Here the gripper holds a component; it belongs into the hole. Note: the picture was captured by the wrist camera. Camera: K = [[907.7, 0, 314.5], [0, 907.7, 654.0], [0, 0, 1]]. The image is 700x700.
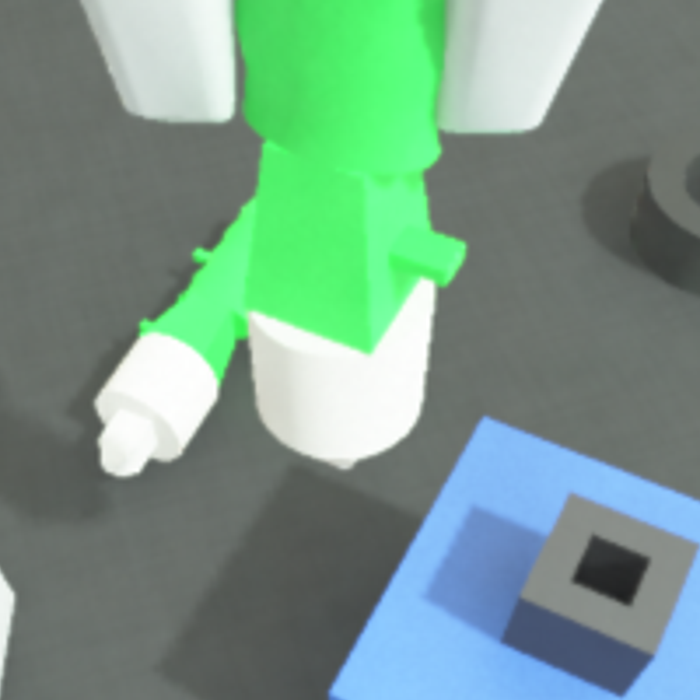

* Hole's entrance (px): [611, 569]
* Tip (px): [338, 453]
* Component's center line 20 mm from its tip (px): [338, 296]
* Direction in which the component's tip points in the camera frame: [0.02, 0.44, 0.90]
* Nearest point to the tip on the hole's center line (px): [625, 545]
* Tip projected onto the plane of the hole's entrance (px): [337, 481]
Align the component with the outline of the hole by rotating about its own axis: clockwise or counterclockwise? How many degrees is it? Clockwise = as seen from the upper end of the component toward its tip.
0°
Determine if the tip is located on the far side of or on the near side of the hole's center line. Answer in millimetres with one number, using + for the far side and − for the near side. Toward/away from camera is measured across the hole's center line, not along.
+2.6
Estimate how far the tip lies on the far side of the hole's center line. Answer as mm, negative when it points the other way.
+2.6
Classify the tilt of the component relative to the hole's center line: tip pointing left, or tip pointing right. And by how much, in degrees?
Right, 1°
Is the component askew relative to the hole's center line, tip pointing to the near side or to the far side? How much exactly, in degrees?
Near side, 1°
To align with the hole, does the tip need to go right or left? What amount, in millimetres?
Right, 29.2 mm
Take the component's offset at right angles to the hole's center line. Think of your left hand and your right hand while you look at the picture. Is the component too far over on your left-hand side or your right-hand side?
It's too far over on the left-hand side.
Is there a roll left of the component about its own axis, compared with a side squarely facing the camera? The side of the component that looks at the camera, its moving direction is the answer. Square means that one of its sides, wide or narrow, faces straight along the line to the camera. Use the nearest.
Yes
